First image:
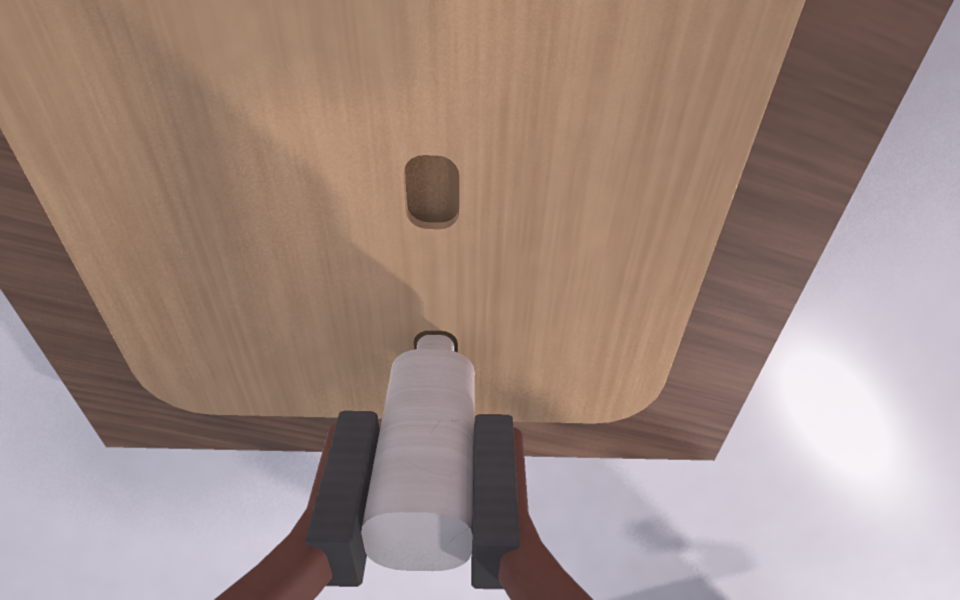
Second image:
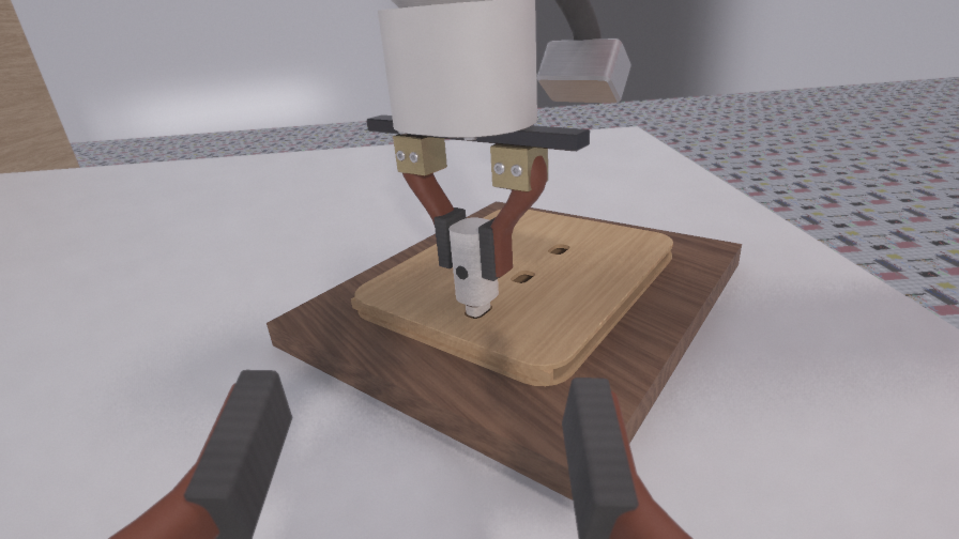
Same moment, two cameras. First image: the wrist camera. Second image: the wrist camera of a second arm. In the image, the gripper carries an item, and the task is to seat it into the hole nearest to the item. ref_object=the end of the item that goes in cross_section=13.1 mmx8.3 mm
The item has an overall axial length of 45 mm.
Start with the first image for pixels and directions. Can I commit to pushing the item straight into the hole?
Yes. It's lined up and straight, so slide it straight in.

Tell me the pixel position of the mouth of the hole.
[436, 354]

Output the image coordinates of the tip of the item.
[436, 354]

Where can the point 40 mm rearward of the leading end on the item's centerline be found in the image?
[420, 517]

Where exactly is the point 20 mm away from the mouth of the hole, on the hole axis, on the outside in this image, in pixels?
[429, 423]

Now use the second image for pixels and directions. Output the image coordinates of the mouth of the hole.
[478, 310]

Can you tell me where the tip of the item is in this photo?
[478, 310]

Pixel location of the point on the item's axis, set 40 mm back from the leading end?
[472, 235]

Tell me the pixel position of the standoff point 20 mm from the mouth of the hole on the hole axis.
[475, 274]

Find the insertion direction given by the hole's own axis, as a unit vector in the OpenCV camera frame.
[0.07, 0.90, 0.44]

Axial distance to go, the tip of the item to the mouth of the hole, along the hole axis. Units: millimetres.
0.2 mm

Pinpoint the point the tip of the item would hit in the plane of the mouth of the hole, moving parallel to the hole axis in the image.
[478, 310]

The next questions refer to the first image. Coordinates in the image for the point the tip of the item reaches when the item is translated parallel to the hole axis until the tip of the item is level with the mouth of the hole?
[436, 354]
